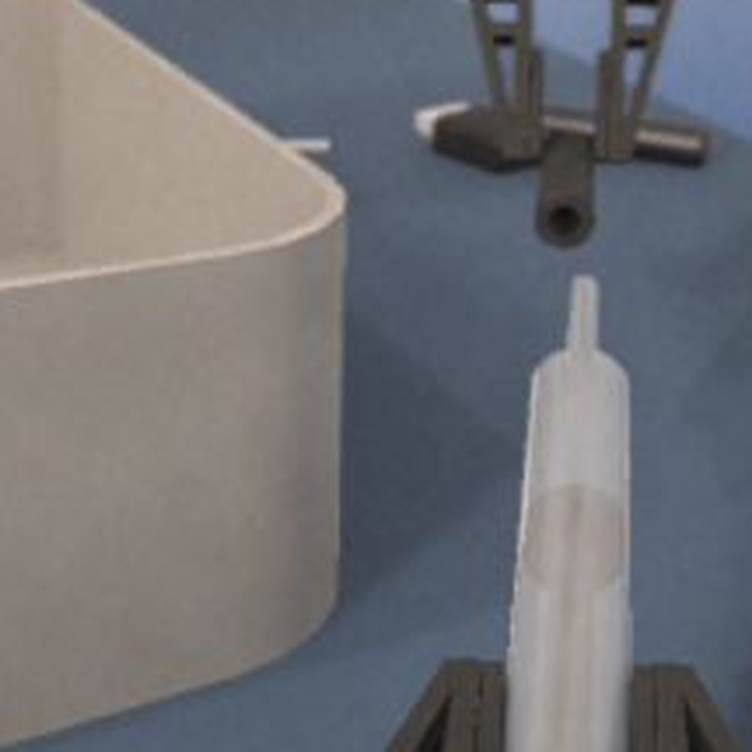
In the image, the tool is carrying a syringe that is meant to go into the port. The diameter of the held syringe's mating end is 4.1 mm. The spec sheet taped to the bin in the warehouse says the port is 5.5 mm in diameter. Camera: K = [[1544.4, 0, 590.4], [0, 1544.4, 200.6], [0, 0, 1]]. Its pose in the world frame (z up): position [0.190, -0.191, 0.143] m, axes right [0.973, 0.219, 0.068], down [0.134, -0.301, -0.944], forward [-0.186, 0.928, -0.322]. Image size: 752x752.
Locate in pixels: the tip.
(584, 285)
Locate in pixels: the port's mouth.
(564, 221)
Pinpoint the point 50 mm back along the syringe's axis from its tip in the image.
(575, 520)
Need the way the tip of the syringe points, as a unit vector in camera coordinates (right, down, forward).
[0.02, -0.50, 0.87]
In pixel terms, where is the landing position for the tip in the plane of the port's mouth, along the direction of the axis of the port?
(585, 225)
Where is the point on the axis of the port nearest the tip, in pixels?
(561, 281)
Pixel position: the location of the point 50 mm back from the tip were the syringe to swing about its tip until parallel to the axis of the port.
(582, 443)
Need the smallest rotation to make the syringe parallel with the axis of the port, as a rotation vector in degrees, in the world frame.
[-12, -3, 0]
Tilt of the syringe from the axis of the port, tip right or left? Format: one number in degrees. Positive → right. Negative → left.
1
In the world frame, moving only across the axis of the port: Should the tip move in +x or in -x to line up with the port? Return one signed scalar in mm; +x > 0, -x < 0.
-3.3
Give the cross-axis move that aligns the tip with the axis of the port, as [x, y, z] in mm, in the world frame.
[-3.3, -0.7, 0.4]
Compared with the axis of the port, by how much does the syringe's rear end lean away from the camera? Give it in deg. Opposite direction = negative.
12
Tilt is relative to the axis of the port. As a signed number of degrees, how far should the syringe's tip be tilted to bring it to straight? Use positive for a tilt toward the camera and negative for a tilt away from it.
-12°
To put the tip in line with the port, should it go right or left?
Left
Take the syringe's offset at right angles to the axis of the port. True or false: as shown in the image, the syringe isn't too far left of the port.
True
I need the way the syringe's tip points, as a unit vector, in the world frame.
[-0.21, 0.96, 0.19]
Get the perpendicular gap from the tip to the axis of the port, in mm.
3.4 mm
